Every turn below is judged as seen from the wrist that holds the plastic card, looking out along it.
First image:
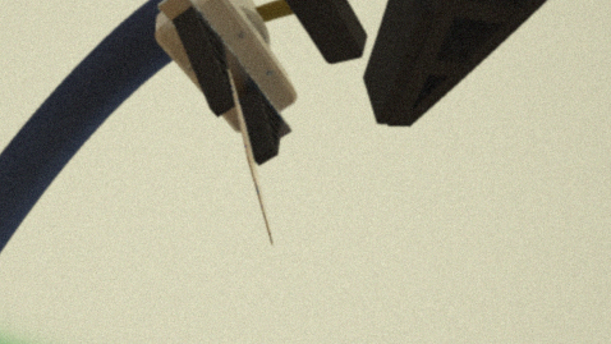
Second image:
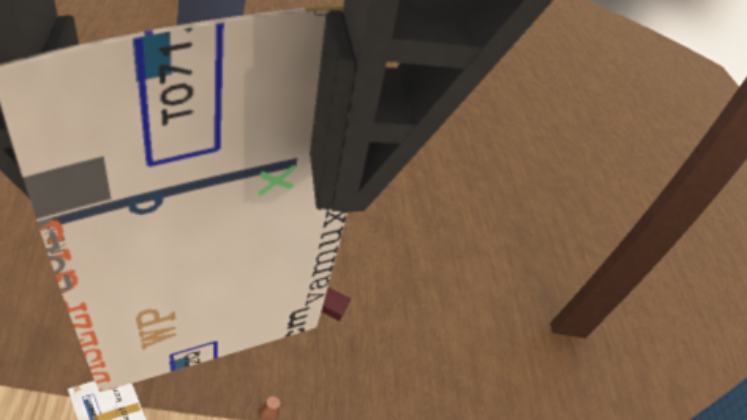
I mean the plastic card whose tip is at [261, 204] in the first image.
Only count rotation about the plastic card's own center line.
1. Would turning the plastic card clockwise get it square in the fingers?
Yes
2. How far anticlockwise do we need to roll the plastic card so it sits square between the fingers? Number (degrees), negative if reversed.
-20
